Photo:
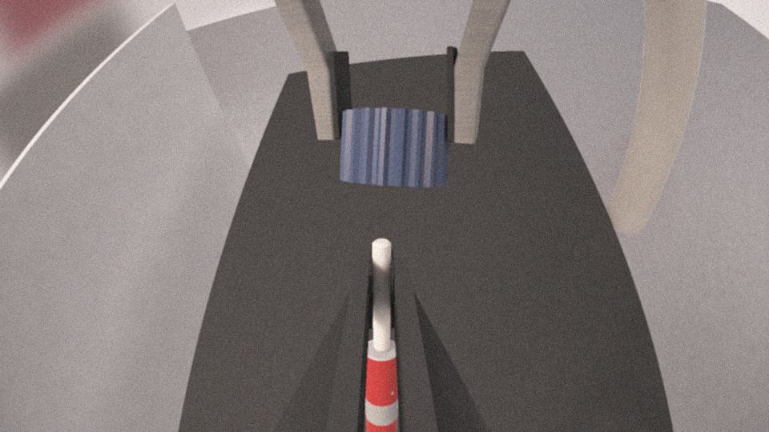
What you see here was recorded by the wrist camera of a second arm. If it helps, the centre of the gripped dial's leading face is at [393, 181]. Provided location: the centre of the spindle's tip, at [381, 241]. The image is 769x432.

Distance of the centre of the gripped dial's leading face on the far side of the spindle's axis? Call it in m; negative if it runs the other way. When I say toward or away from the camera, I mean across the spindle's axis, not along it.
+0.002
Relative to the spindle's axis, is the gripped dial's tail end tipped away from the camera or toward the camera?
Away
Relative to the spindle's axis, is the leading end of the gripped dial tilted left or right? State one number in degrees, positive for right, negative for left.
-3
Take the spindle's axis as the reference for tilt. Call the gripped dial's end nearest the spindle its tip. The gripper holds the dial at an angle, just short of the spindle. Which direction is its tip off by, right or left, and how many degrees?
Left, 3 degrees
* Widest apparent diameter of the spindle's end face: 13 px
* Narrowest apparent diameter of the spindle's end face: 5 px
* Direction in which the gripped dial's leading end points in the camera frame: [-0.05, 0.98, 0.18]
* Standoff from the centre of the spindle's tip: 0.020 m
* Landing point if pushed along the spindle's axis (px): [393, 239]
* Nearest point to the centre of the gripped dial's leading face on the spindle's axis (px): [381, 183]
